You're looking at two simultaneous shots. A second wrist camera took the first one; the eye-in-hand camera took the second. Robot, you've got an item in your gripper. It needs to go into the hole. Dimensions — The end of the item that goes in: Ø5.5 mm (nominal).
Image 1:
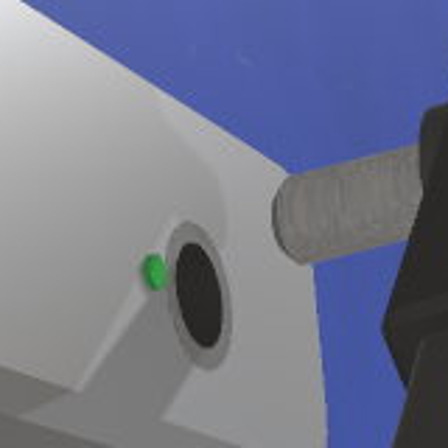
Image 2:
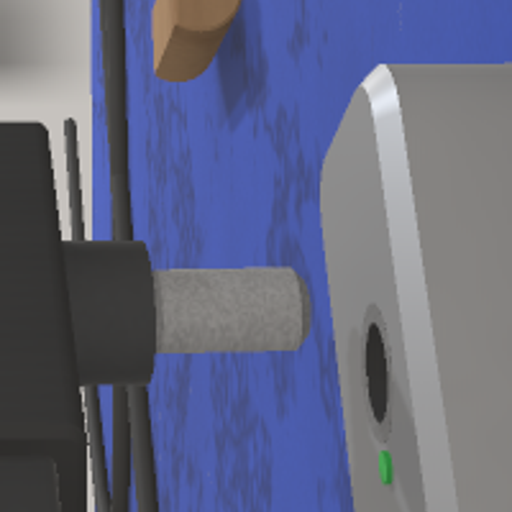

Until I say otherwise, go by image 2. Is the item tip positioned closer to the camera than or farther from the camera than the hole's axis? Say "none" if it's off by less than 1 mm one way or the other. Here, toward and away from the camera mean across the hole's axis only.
Farther
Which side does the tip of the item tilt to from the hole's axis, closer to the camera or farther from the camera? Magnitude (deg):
Farther, 4°
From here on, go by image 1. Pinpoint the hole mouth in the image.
(199, 295)
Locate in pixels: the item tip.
(285, 223)
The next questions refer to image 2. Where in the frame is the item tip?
(303, 308)
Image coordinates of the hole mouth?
(377, 372)
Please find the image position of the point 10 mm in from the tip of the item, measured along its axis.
(158, 311)
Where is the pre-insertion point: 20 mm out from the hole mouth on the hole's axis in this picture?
(65, 373)
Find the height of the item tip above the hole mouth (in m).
0.003 m
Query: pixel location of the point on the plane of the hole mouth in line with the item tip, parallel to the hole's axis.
(352, 308)
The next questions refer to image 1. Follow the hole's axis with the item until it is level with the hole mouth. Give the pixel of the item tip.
(235, 238)
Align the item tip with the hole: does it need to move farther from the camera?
No
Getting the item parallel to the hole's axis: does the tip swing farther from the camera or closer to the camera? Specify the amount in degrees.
Closer, 3°
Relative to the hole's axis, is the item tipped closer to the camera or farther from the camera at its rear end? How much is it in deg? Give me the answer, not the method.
Closer, 3°
